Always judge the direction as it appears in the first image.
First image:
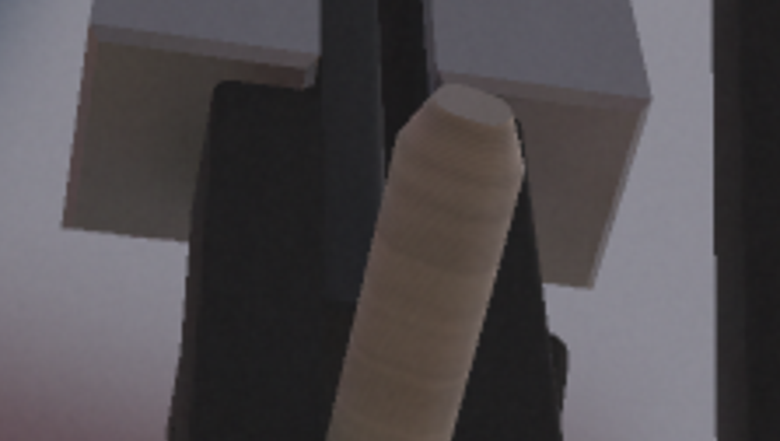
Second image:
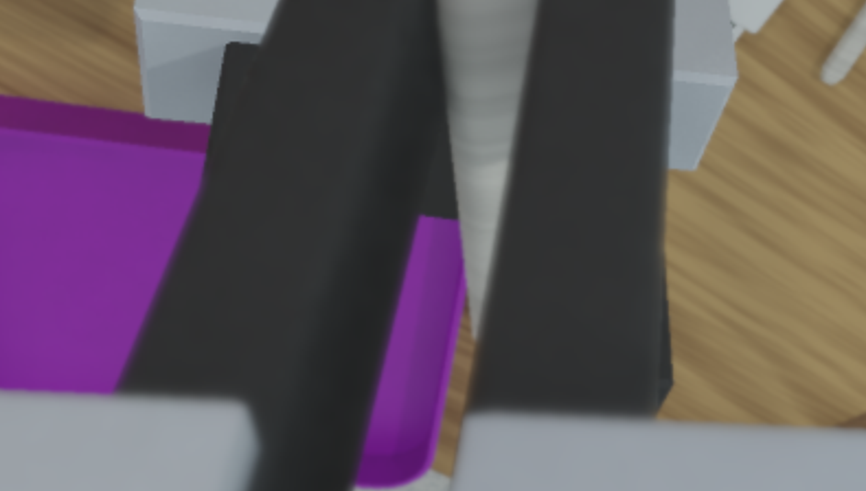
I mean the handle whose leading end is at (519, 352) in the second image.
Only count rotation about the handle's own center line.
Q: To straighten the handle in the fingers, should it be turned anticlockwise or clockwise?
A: anticlockwise
